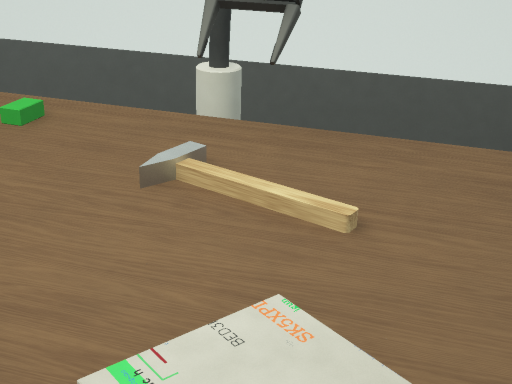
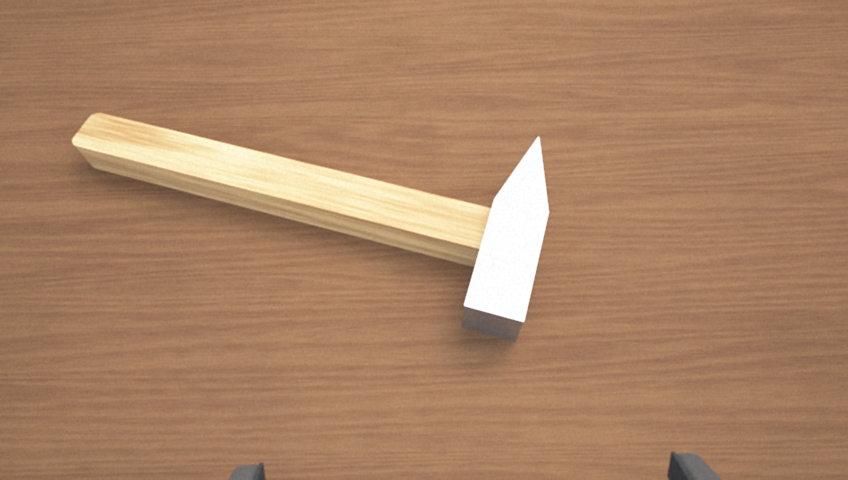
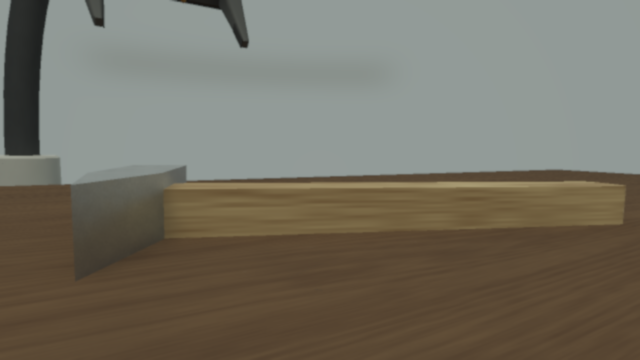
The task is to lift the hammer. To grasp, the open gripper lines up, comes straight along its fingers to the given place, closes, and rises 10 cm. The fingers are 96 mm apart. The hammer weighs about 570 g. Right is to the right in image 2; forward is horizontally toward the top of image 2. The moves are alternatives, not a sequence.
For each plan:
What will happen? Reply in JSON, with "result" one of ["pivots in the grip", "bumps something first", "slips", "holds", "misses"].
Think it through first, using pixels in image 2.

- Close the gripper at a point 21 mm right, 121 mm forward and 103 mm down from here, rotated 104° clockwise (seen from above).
Open fingertips: (469, 327) and (502, 164)
Their height above the table: 19 mm
Way in: clear.
The fingers overlap it by 9 mm from their tips.
Width at the pads: 69 mm
Once gripped, the pads press on it about 10° from head-on.
Weight: about 570 g
Center of mass: (478, 239)
The pads can hold that.
Answer: {"result": "holds"}

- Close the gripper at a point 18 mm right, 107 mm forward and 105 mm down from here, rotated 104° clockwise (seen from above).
Open fingertips: (464, 359) and (498, 188)
Their height above the table: 16 mm
Way in: clear.
The fingers overlap it by 11 mm from their tips.
Width at the pads: 60 mm
Once gripped, the pads press on it about 5° from head-on.
Weight: about 570 g
Center of mass: (478, 239)
The pads can hold that.
Answer: {"result": "holds"}

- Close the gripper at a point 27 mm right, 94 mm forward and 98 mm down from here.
Open fingertips: (402, 288) and (605, 283)
Their height above the table: 23 mm
Way in: clear.
The fingers overlap it by 12 mm from their tips.
Width at the pads: 32 mm
Once gripped, the pads press on it about 20° from head-on.
Weight: about 570 g
Center of mass: (478, 239)
That's more twist than the pads can resist.
Answer: {"result": "pivots in the grip"}

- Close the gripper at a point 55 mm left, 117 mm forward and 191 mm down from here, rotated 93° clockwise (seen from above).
Open fingertips: (348, 390) and (361, 248)
Their height above the table: -69 mm
Way in: a finger hits the hammer at (137, 161).
Answer: {"result": "bumps something first"}

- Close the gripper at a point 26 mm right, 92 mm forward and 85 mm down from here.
Open fingertips: (400, 279) and (613, 274)
Their height above the table: 36 mm
Way in: clear.
Between the pads: nothing. They close 8 mm to the side of it.
Answer: {"result": "misses"}
